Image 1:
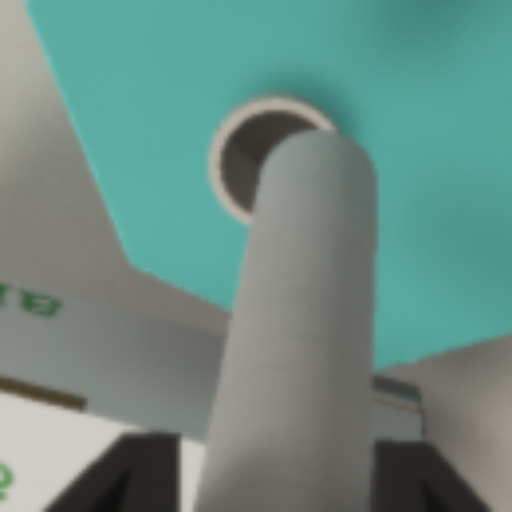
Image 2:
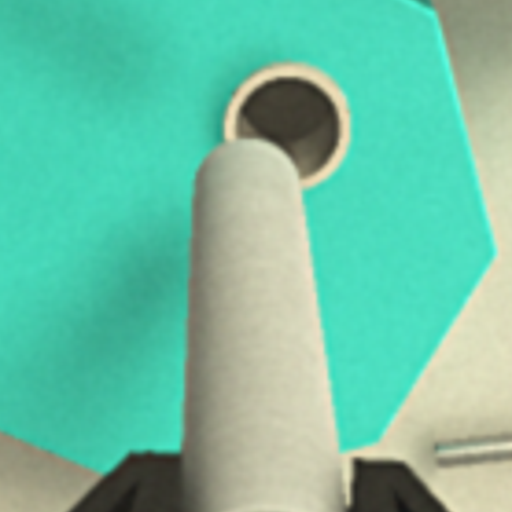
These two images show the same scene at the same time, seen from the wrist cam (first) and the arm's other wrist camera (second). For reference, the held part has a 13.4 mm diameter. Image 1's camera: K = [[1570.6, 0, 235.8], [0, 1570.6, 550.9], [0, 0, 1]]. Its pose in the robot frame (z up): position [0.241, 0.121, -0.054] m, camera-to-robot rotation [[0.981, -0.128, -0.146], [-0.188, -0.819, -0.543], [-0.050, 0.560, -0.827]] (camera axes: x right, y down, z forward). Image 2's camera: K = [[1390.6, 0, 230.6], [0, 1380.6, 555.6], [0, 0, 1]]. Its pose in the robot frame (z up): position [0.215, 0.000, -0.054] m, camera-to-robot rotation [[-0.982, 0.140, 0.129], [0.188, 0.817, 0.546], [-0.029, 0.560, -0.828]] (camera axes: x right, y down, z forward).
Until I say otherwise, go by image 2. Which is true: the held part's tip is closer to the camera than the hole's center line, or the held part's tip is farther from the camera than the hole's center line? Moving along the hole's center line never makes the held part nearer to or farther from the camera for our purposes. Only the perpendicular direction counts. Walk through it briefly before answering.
Image 2: tip at (246, 191), hole at (287, 130)
Image 1: tip at (319, 187), hole at (277, 166)
Let g be the gap along the axis, d the offset away from image 2's camera, and s the offset to the right in image 2
s ≈ -5.1 mm
In image 2 it looks 7.2 mm out along the axis: 0.29 g + 0.96 d + 0.04 s = 7.2
In image 1 it looks 1.9 mm out along the axis: 0.35 g - 0.94 d + 0.05 s = 1.9
Solving: g = 14.8 mm, d = 3.2 mm
Answer: Farther
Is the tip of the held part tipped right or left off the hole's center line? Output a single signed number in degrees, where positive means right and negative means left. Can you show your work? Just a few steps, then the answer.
Tip at (246, 191)
50 mm back along its center line: (255, 369)
If it were straight, that would be at (235, 369)
The difference has a component of 19.5 px right
At about 10.54 px/mm, that's 19.5 / 10.54 = 1.9 mm
Its rear end leans asin(1.9 / 50) = 2° that way, so its tip points left
Answer: -2
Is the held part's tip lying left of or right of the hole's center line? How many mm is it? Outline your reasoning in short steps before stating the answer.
Tip at (246, 191), hole at (287, 130)
Gap along the axis ≈ 14.9 mm
Pushed straight in, it lands at (248, 153)
Its miss has a component of 38.3 px left
Scale that way ≈ 7.53 px/mm
Offset = 38.3 / 7.53 = 5.1 mm
Answer: 5.1 mm left
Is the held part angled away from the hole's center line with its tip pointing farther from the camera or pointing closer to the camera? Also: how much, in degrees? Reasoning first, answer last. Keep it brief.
Tip at (246, 191)
50 mm back along its center line: (255, 369)
If it were straight, that would be at (235, 369)
The difference has a component of 0.8 px closer to the camera
At about 9.46 px/mm, that's 0.8 / 9.46 = 0.1 mm
Its rear end leans asin(0.1 / 50) = 0° that way
Answer: 0°
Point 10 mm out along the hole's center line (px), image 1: (274, 197)
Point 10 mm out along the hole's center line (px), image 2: (287, 154)
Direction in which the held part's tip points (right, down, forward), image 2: [-0.01, -0.56, 0.83]
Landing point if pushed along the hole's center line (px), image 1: (319, 142)
